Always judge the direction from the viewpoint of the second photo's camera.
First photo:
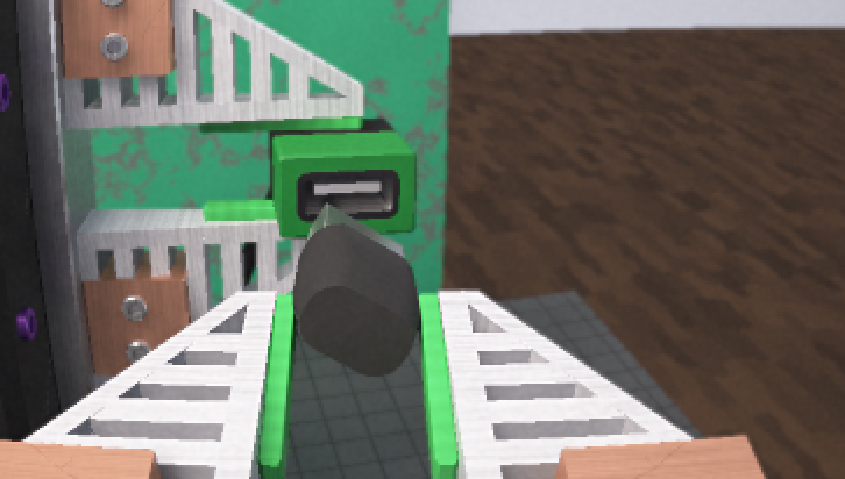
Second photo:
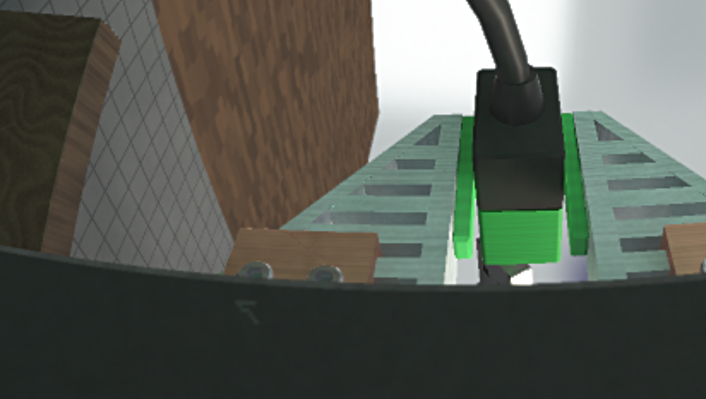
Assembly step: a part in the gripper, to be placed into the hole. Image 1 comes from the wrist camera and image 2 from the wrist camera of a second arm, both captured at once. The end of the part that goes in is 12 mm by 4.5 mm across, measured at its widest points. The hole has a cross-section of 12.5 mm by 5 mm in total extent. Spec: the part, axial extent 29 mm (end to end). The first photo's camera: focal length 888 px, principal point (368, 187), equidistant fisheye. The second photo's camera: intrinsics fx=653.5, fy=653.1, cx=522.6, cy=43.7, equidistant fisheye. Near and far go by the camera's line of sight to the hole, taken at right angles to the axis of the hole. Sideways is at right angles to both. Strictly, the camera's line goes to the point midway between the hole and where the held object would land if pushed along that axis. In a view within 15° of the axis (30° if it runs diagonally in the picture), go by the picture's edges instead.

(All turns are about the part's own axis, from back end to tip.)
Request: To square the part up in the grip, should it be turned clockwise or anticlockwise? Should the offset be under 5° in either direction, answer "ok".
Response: Clockwise
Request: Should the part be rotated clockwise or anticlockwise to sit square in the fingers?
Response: Clockwise
